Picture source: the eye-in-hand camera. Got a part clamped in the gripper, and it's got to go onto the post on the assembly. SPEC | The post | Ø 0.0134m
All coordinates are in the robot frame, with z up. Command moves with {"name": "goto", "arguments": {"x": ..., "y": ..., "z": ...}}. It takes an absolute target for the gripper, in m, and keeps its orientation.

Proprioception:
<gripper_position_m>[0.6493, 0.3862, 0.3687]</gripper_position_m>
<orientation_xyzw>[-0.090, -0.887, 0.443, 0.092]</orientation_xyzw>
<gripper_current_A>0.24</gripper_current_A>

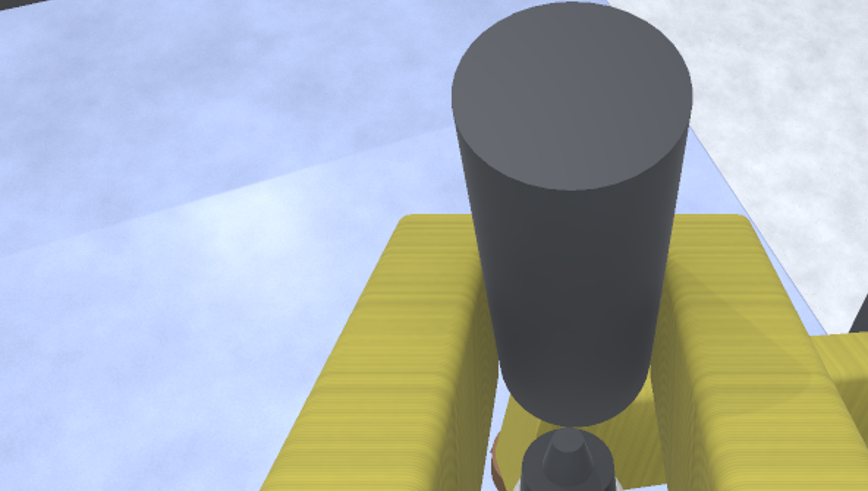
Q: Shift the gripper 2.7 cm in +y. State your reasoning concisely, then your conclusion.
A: Now at [0.6493, 0.3862, 0.3687]
Move by [0.0000, 0.0270, 0.0000]
x: 0.6493 + 0.0000 = 0.6493
y: 0.3862 + 0.0270 = 0.4132
z: 0.3687 + 0.0000 = 0.3687
Answer: {"name": "goto", "arguments": {"x": 0.6493, "y": 0.4132, "z": 0.3687}}
